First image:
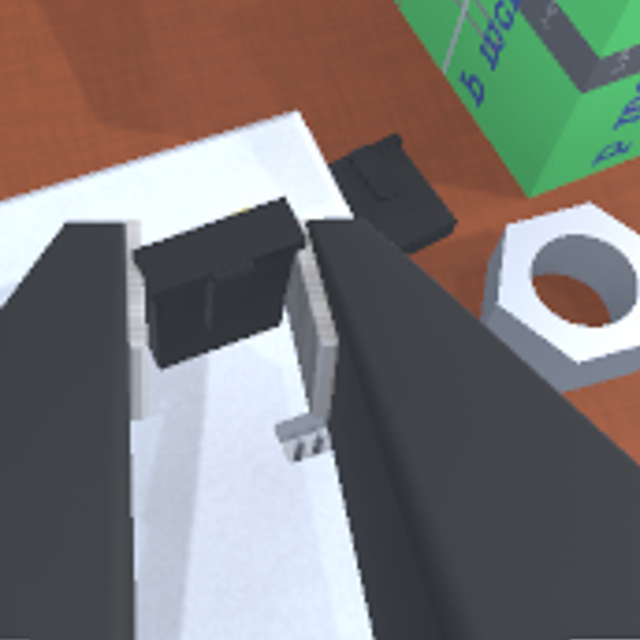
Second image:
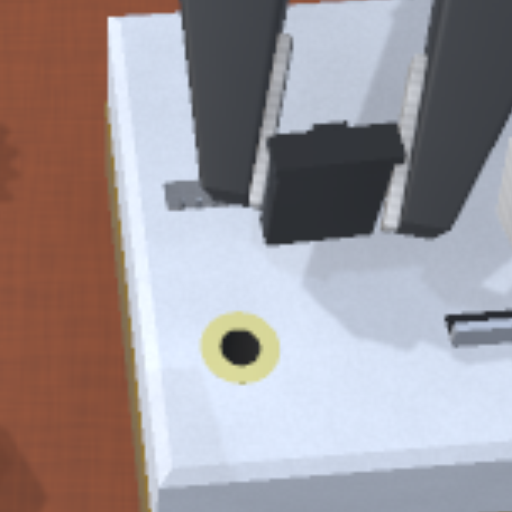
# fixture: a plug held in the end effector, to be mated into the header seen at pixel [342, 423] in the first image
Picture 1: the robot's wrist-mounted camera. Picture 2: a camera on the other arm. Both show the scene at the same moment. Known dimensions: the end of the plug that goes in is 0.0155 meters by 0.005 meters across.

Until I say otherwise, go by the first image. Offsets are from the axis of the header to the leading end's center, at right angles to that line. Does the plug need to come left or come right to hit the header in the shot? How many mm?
Right, 16.9 mm
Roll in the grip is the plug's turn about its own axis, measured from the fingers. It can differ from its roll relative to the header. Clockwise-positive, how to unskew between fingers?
+20°
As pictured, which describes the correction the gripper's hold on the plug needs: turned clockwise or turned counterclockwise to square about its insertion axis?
It needs to be turned clockwise.
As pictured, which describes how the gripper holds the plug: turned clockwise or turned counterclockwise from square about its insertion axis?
It's held turned counterclockwise from square.
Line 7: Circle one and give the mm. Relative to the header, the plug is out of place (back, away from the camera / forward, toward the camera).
Back, away from the camera, 4.1 mm
